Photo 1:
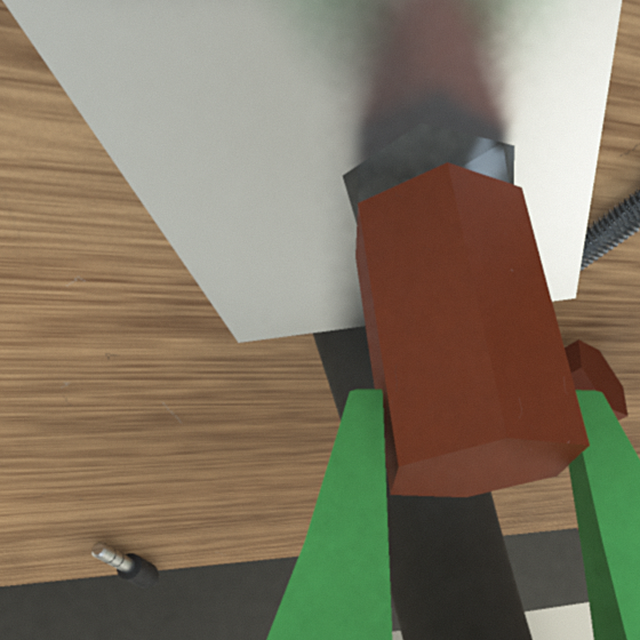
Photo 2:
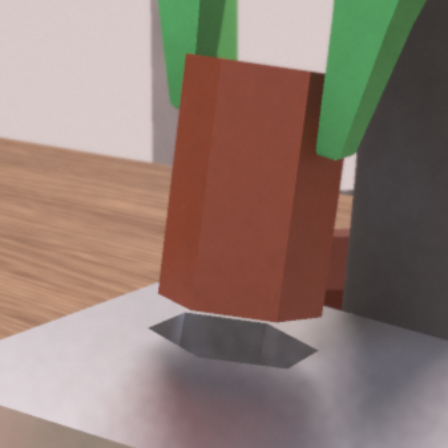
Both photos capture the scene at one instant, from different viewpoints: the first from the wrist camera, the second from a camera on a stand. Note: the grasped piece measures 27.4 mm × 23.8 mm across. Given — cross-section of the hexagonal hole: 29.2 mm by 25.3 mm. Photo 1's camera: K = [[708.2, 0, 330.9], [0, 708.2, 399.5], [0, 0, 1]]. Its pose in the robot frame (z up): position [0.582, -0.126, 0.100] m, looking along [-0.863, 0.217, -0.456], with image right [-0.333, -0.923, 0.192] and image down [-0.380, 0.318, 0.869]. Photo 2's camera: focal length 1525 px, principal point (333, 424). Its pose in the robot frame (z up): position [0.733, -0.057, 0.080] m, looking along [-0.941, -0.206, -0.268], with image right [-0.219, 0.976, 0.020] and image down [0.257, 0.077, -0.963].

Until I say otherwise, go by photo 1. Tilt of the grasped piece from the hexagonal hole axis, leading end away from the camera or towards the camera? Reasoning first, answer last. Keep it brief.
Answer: Leading end at (434, 224)
30 mm back along its center line: (470, 406)
If it were straight, that would be at (452, 402)
The difference has a component of 7.1 px away from the camera
At about 3.06 px/mm, that's 7.1 / 3.06 = 2.3 mm
Its tail end leans asin(2.3 / 30) = 4° that way, so its leading end points towards the camera
Answer: Towards
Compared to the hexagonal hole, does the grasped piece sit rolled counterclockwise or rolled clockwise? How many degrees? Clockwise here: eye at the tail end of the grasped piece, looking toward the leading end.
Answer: Clockwise, 12 deg
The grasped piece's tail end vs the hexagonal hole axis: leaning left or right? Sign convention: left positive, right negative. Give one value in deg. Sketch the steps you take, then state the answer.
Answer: Leading end at (434, 224)
30 mm back along its center line: (470, 406)
If it were straight, that would be at (452, 402)
The difference has a component of 18.2 px right
At about 7.53 px/mm, that's 18.2 / 7.53 = 2.4 mm
Its tail end leans asin(2.4 / 30) = 5° that way, so its leading end points left
Answer: -5
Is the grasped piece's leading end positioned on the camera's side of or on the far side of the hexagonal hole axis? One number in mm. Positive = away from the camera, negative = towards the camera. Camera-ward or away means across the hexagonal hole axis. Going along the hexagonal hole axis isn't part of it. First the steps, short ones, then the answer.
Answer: Photo 1: leading end at (434, 224), hexagonal hole at (431, 194)
Photo 2: leading end at (239, 305), hexagonal hole at (234, 339)
Let g be the gap along the axis, d the offset away from photo 1's camera, and s the offset to the right in photo 1
s ≈ 0.0 mm
In photo 1 it looks 4.4 mm out along the axis: 0.76 g + 0.66 d = 4.4
In photo 2 it looks 5.7 mm out along the axis: 0.96 g + 0.26 d + 0.11 s = 5.7
Solving: g = 6.0 mm, d = -0.2 mm
Answer: -0.2
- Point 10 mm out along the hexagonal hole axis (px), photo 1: (436, 246)
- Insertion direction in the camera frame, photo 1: [-0.02, -0.90, 0.43]
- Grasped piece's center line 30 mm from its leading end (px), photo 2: (263, 123)
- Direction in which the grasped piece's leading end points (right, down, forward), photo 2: [-0.14, 0.96, 0.22]
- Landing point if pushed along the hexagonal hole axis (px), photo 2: (233, 339)
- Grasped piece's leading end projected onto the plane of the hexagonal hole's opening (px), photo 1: (431, 193)
